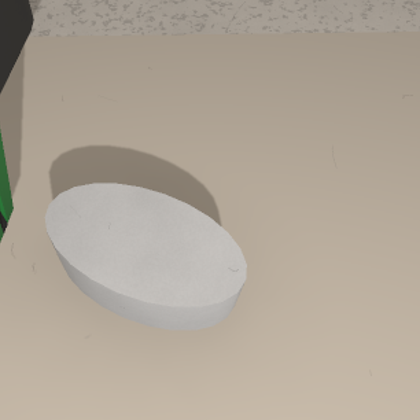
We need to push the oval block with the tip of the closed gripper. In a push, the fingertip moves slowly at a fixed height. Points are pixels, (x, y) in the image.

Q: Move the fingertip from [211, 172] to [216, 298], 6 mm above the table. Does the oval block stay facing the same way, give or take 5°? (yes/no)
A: no
